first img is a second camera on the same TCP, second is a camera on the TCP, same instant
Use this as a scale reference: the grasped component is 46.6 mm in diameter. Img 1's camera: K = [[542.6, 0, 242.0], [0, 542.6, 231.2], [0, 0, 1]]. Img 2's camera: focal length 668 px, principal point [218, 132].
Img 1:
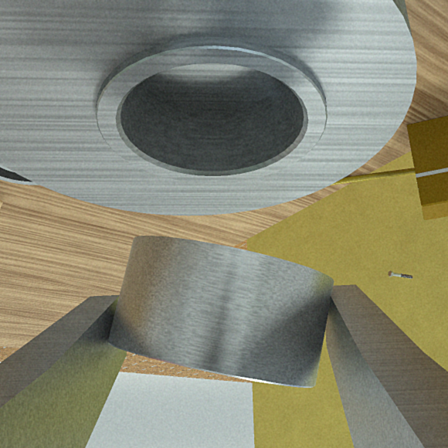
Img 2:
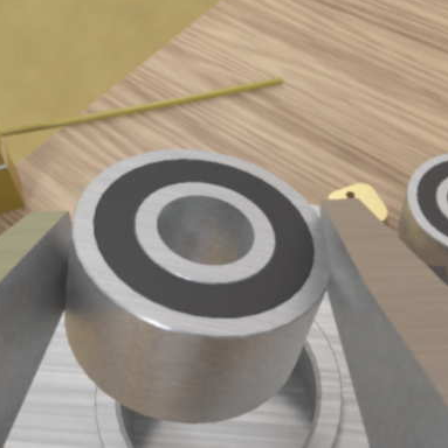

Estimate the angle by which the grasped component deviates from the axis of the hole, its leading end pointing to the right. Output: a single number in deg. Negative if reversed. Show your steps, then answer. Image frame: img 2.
Leading end at [185, 313]
20 mm back along its center line: [202, 241]
If it were straight, that would be at [174, 260]
The difference has a component of 31.2 px to the right
At about 5.65 px/mm, that's 31.2 / 5.65 = 5.5 mm
Its rear end leans asin(5.5 / 20) = 16° that way, so its leading end points to the left
Answer: -16
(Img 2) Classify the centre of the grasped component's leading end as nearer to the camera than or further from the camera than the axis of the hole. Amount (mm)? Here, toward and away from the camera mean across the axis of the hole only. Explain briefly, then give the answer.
Img 2: leading end at [185, 313], hole at [217, 384]
Img 1: leading end at [233, 262], hole at [213, 128]
Let g be the gap along the axis, d the offset away from img 2's camera, and s the offset to the right in img 2
s ≈ -4.3 mm
In img 2 it looks 14.0 mm out along the axis: 0.36 g + 0.93 d + 0.03 s = 14.0
In img 1 it looks 30.3 mm out along the axis: 0.82 g + 0.55 d + 0.14 s = 30.3
Solving: g = 37.1 mm, d = 0.8 mm
Answer: 0.8 mm further
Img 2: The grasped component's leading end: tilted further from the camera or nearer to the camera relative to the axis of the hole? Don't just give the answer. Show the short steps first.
Leading end at [185, 313]
20 mm back along its center line: [202, 241]
If it were straight, that would be at [174, 260]
The difference has a component of 17.0 px further from the camera
At about 4.82 px/mm, that's 17.0 / 4.82 = 3.5 mm
Its rear end leans asin(3.5 / 20) = 10° that way, so its leading end points nearer to the camera
Answer: Nearer
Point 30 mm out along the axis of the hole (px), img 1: [214, 234]
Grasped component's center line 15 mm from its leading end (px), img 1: [219, 326]
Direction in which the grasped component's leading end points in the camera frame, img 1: [0.20, -0.96, 0.17]
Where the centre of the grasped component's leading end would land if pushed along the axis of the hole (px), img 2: [199, 384]
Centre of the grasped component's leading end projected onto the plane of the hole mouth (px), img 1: [229, 128]
